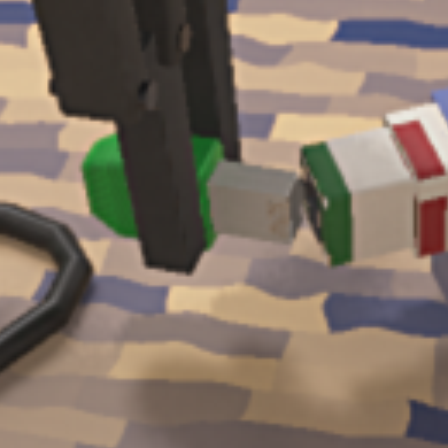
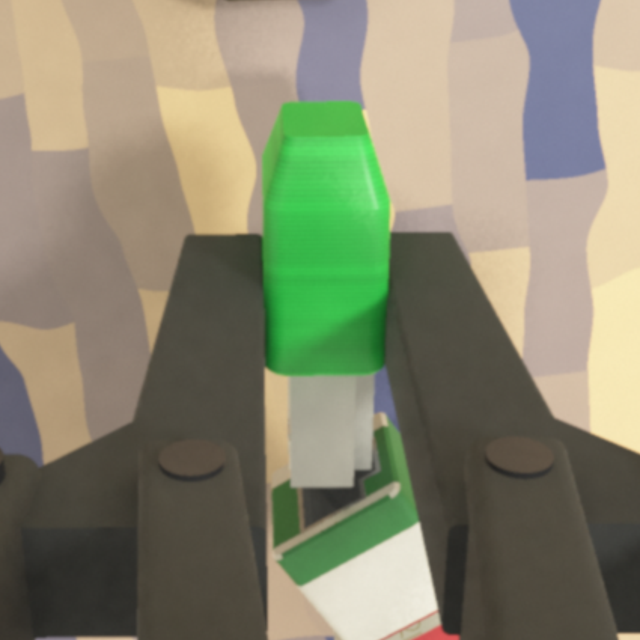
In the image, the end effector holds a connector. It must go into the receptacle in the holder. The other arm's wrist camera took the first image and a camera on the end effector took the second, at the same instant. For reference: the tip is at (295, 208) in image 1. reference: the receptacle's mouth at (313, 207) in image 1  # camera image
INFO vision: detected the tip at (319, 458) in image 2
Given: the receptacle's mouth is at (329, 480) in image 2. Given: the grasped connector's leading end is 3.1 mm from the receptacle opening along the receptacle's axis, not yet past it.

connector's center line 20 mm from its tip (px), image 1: (189, 192)
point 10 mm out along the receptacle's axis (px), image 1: (258, 220)
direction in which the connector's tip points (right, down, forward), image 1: [0.94, 0.16, -0.30]
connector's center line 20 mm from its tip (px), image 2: (321, 293)
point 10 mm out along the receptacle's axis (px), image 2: (279, 417)
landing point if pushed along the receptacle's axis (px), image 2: (334, 478)
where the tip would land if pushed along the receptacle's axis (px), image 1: (312, 204)
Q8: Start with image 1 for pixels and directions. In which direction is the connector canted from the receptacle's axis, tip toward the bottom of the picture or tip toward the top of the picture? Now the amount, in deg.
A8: down, 21°
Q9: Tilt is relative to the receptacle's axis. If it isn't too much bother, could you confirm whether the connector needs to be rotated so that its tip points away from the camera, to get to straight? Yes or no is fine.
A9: Yes
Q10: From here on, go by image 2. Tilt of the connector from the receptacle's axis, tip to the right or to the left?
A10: left
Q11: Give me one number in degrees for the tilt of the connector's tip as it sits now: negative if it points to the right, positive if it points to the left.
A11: +32°
